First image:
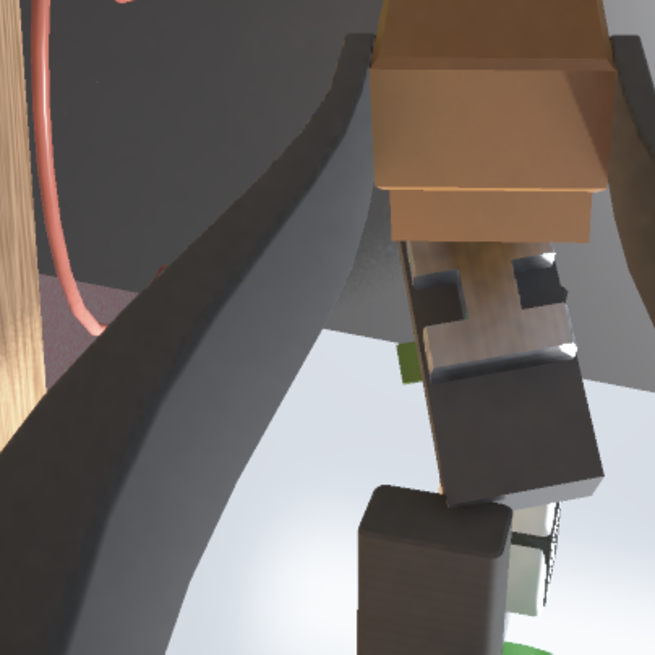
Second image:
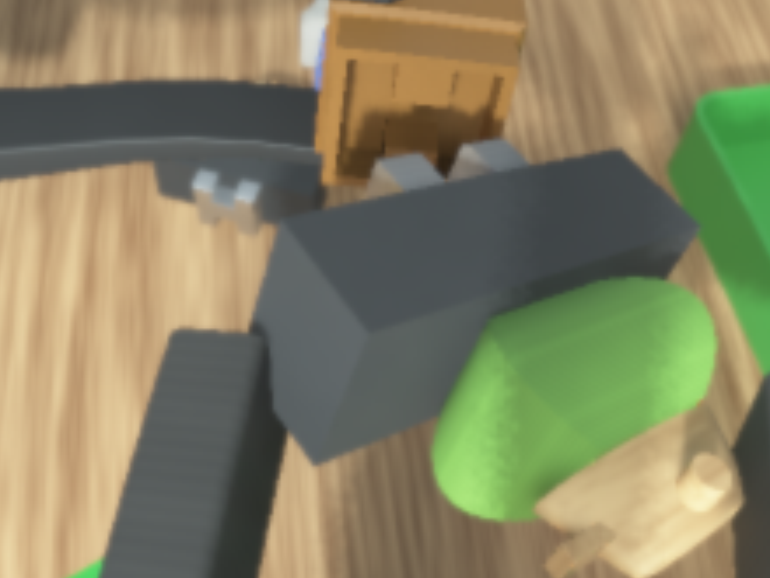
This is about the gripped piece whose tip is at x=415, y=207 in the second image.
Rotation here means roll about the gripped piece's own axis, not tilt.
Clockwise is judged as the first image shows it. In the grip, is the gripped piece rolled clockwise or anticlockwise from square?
anticlockwise

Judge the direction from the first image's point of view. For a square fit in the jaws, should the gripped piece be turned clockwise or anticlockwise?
clockwise
